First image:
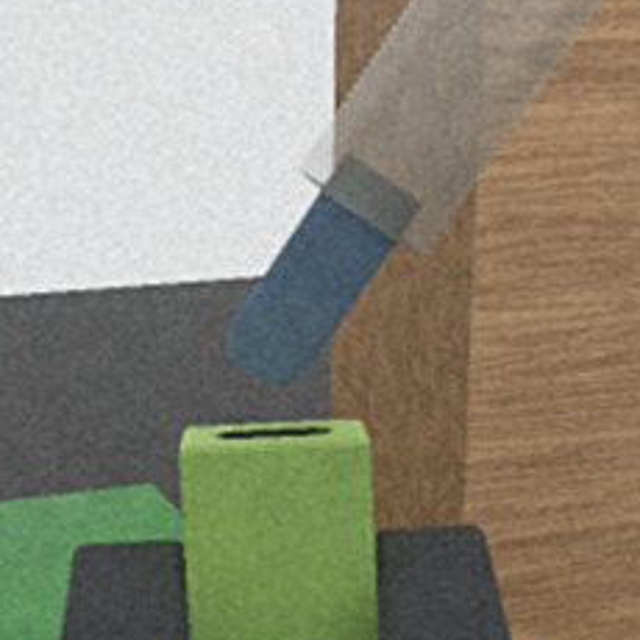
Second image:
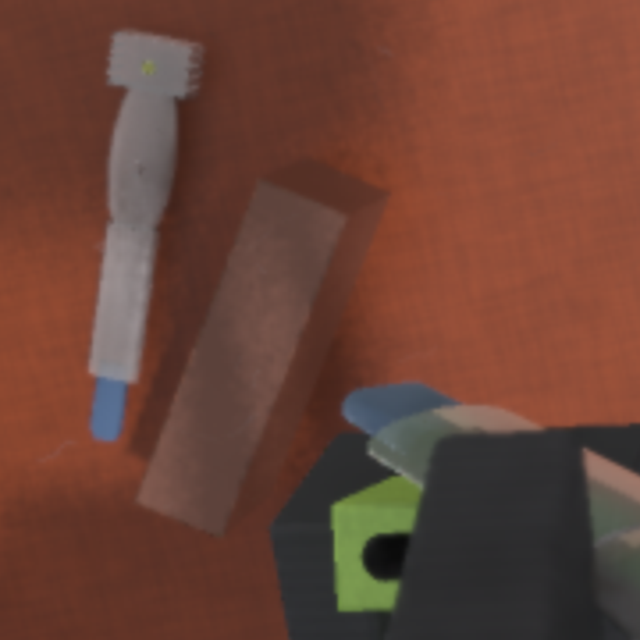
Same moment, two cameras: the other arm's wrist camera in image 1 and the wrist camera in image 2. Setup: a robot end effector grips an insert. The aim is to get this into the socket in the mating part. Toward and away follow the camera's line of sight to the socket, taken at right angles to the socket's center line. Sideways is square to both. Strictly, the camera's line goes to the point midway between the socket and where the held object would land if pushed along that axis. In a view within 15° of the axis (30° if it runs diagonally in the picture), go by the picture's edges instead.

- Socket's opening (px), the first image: [273, 432]
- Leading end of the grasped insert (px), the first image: [253, 370]
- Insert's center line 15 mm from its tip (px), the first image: [368, 202]
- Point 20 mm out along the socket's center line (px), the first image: [258, 128]
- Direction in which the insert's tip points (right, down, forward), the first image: [-0.56, 0.78, 0.27]
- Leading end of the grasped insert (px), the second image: [377, 397]
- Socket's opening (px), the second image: [412, 556]
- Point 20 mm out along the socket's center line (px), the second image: [321, 610]
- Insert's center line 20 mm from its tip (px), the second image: [476, 453]
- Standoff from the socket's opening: 2.6 mm
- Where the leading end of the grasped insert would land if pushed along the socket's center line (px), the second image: [387, 393]
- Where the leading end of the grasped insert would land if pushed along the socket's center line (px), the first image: [254, 404]

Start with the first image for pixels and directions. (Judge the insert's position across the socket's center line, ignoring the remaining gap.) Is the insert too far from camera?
Yes

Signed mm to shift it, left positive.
-1.2 mm

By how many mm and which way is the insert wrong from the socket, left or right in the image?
1.2 mm left

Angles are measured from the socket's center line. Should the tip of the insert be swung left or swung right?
It should be swung right.

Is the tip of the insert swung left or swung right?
It's swung left.

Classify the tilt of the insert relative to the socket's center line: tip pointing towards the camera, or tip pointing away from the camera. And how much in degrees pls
9° away

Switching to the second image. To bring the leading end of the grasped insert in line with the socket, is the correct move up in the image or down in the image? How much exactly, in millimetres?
12.0 mm down

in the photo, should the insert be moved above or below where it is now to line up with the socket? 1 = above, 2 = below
2

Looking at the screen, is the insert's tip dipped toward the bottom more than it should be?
No

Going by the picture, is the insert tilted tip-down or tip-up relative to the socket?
tip-up
